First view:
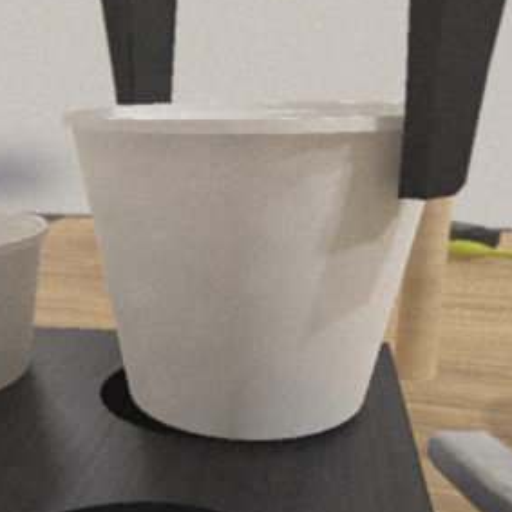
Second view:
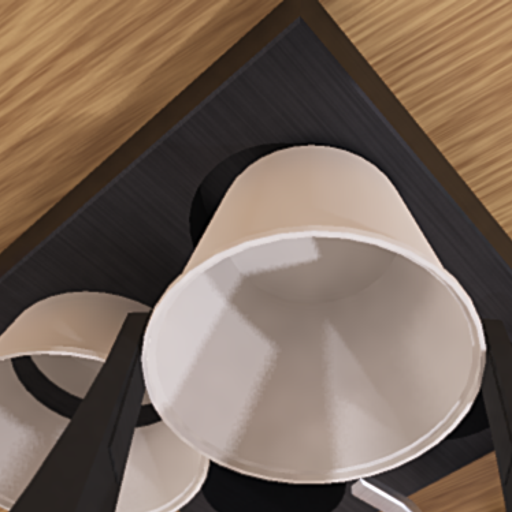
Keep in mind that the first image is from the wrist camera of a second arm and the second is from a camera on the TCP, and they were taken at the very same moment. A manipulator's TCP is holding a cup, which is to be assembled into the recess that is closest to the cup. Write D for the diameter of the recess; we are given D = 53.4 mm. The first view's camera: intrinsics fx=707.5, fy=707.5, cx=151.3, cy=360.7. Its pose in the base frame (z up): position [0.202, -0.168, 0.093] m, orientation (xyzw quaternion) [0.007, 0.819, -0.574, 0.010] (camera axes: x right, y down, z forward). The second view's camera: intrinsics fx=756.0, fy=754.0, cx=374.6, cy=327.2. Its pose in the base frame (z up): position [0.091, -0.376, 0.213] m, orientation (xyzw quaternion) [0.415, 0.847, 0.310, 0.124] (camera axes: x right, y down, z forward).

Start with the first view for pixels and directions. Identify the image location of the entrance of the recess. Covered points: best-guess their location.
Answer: (215, 387)
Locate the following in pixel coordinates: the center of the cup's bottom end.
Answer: (244, 385)
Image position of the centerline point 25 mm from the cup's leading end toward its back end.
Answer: (248, 275)
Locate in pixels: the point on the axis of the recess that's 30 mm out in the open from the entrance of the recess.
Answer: (216, 258)
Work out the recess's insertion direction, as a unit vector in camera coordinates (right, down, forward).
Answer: [0.02, 0.94, 0.34]
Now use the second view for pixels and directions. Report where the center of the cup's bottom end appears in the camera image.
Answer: (313, 230)
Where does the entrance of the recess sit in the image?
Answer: (286, 232)
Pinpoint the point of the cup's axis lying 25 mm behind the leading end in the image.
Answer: (314, 284)
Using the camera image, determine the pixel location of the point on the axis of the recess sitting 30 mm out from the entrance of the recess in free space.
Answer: (281, 296)
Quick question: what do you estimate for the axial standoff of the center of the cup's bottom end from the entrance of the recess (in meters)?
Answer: 0.002
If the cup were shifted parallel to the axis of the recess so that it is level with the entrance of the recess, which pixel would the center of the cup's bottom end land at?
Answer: (313, 226)
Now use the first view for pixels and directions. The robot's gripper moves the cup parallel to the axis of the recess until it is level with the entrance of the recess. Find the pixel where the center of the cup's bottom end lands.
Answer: (244, 395)
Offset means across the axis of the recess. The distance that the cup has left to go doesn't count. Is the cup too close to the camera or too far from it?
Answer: Too close
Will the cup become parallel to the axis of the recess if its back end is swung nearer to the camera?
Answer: no
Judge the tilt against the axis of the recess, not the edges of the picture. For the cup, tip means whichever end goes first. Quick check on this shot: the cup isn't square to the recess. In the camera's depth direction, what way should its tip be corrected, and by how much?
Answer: Toward the camera, 2°
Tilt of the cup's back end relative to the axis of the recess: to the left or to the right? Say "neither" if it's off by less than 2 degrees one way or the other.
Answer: neither
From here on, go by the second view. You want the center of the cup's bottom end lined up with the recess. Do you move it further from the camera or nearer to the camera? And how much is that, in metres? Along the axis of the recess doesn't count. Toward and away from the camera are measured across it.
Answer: 0.003 m further
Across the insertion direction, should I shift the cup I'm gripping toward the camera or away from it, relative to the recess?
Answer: I should shift it away from the camera.
